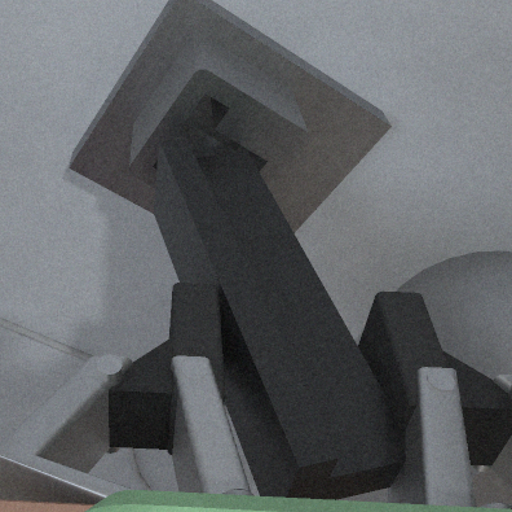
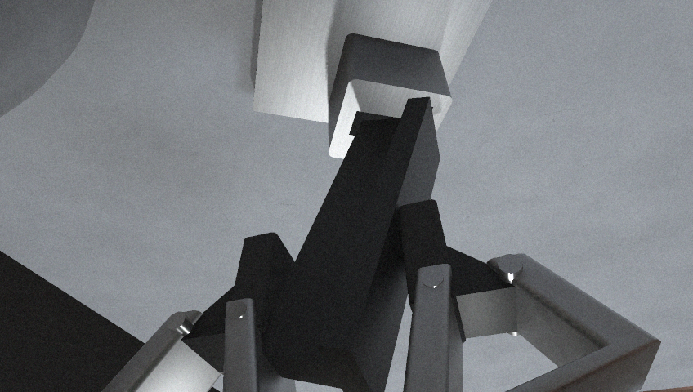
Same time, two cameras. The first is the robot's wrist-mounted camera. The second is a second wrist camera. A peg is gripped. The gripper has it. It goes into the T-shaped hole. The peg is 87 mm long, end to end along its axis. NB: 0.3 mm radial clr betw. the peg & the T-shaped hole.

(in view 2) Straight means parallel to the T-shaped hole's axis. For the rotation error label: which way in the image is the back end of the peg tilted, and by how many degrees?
Left, 17°

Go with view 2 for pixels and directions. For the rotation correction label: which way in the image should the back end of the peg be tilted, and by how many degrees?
Right, 17°

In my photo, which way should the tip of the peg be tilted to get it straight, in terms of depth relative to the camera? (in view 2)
Toward the camera

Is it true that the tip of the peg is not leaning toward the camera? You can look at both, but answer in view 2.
Yes

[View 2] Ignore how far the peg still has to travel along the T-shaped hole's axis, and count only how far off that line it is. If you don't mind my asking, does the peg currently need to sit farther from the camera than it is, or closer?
farther

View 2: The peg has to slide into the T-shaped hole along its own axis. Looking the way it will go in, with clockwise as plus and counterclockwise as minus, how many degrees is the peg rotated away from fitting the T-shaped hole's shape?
-30°

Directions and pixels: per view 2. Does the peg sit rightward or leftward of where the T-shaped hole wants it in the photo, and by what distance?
Rightward, 4 mm

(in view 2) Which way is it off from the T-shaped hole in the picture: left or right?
Right

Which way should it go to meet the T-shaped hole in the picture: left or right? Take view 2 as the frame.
Left
